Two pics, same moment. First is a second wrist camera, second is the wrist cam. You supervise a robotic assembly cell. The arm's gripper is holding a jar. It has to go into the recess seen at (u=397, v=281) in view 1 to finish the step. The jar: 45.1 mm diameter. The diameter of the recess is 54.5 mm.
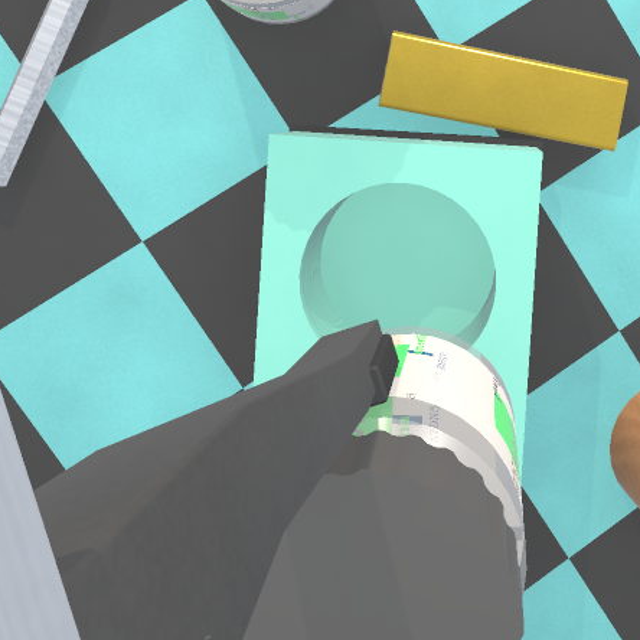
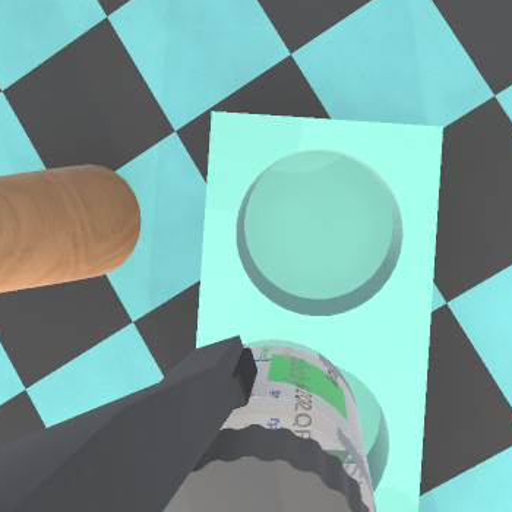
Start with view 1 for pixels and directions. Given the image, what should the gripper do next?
Move the jar 15.4 mm left and 18.9 mm toward the camera. Then guide it straight in.
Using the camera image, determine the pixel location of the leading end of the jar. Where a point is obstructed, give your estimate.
(413, 424)
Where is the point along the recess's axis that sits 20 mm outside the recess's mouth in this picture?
(387, 300)
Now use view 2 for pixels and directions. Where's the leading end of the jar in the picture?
(272, 422)
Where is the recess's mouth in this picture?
(305, 444)
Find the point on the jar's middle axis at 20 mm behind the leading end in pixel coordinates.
(267, 459)
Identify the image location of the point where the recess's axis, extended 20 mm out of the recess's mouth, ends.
(305, 475)
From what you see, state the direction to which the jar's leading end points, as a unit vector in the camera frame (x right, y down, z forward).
[-0.02, 0.00, 1.00]
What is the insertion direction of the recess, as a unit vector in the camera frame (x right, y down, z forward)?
[-0.02, 0.00, 1.00]
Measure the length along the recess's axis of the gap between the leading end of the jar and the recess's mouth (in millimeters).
38.0
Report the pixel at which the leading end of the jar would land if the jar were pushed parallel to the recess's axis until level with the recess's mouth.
(280, 373)
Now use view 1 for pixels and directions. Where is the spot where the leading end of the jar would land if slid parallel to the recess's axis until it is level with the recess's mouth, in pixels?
(427, 364)
